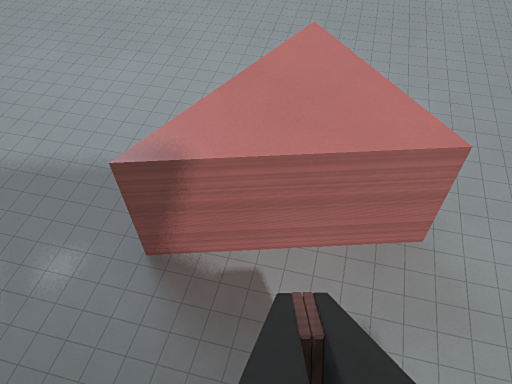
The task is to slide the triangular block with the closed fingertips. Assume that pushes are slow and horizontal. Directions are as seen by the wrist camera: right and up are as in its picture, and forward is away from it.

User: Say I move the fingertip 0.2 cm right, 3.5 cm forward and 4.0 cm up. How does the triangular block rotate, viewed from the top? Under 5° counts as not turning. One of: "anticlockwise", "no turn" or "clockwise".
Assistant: no turn

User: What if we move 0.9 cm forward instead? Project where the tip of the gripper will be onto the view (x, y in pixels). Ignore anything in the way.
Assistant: (297, 304)
